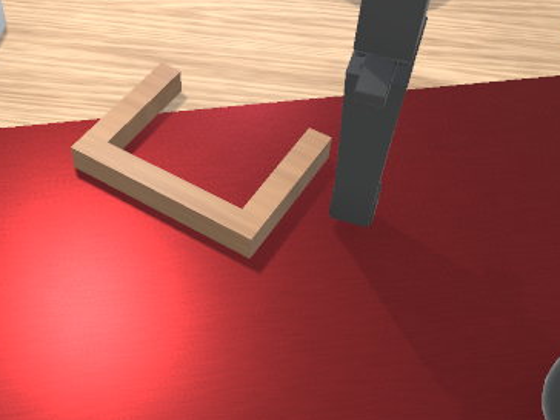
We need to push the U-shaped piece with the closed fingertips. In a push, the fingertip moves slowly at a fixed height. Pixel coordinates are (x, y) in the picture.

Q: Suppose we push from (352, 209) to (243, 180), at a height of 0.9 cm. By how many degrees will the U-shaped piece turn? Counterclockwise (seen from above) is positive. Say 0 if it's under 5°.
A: 0
